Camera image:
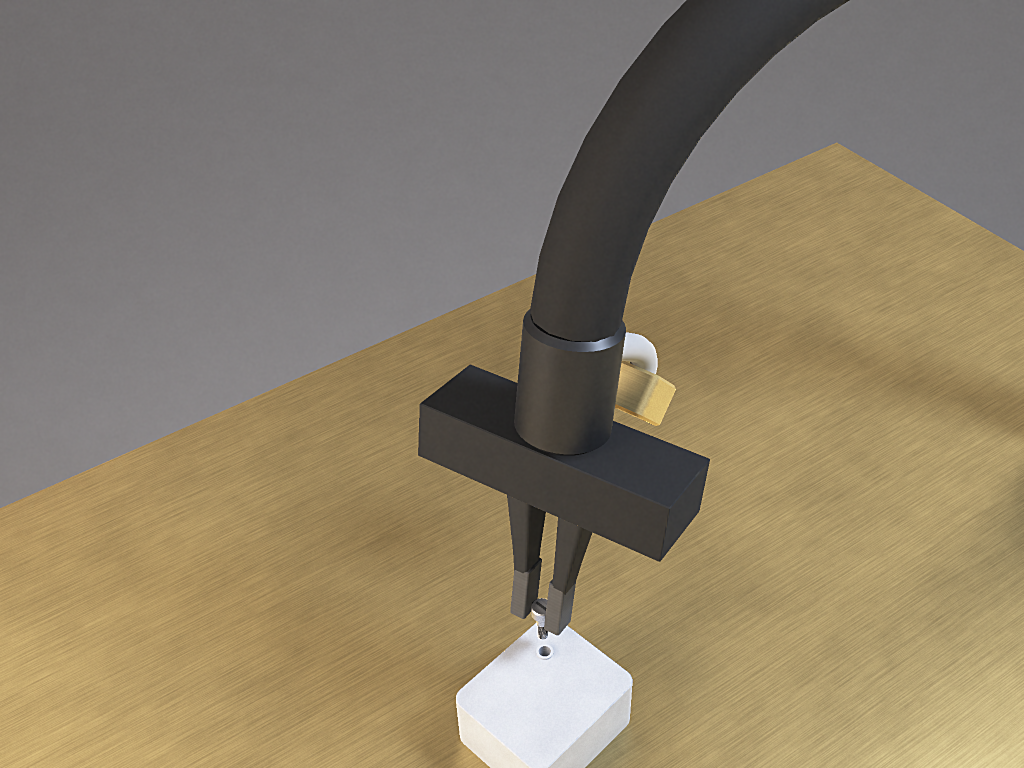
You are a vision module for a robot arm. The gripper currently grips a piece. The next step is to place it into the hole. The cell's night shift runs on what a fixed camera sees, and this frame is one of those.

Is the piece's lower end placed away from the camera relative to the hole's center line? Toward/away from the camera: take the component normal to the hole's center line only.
Yes

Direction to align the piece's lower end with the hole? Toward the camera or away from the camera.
Toward

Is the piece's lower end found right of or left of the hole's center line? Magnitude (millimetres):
Left, 1 mm

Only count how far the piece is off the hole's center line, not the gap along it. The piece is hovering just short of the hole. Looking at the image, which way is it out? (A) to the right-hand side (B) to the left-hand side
B
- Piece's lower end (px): (542, 635)
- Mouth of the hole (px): (544, 651)
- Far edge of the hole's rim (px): (544, 646)
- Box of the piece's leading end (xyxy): [537, 630, 547, 639]
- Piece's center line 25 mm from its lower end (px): (541, 607)
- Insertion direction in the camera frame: [0.03, 0.73, 0.68]
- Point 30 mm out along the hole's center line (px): (544, 617)
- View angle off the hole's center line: 34°
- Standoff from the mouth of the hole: 8 mm
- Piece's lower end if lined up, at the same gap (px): (544, 642)
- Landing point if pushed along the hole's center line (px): (542, 644)
